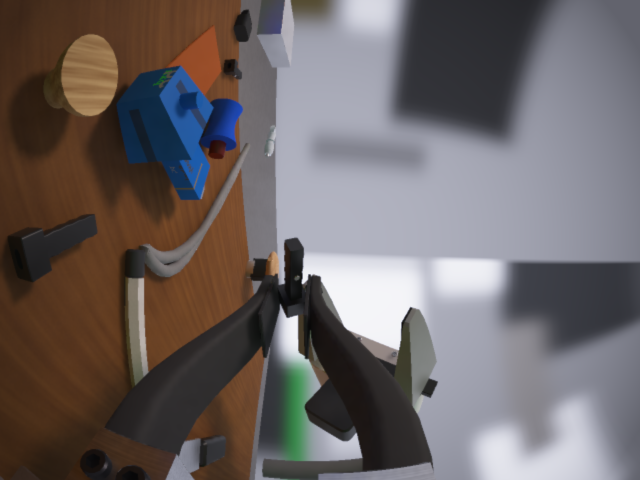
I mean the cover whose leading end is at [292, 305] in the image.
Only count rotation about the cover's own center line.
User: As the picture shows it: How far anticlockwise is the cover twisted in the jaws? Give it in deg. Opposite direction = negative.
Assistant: +24
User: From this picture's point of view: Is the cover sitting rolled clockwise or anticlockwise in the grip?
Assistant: Anticlockwise
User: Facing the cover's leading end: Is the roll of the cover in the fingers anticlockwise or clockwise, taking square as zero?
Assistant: Clockwise
